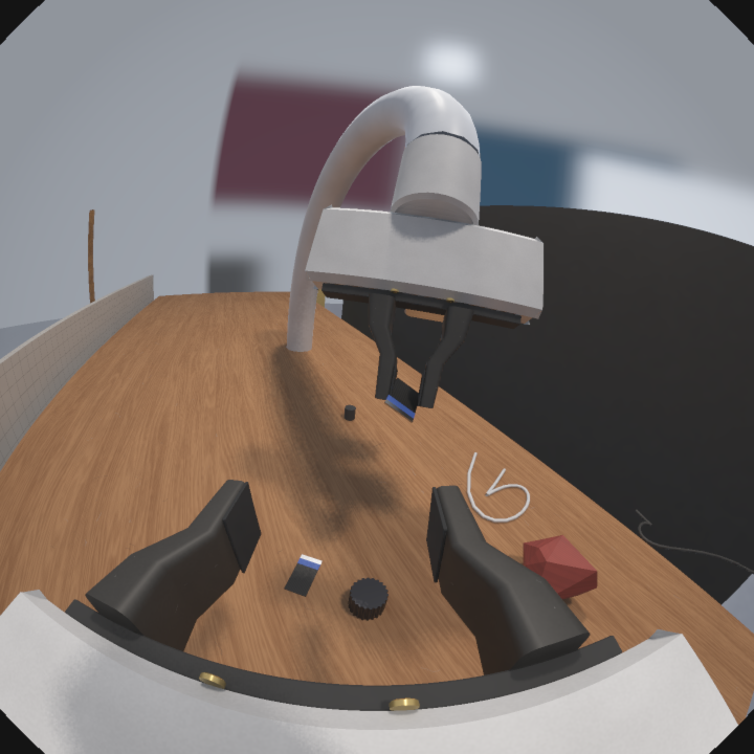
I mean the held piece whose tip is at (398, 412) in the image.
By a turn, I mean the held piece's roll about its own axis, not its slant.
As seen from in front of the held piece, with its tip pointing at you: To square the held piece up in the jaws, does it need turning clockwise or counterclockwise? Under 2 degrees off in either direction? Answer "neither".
counterclockwise
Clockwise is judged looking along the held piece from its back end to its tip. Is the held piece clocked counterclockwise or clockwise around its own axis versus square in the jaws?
counterclockwise
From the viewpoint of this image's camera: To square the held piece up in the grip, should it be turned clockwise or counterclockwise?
counterclockwise
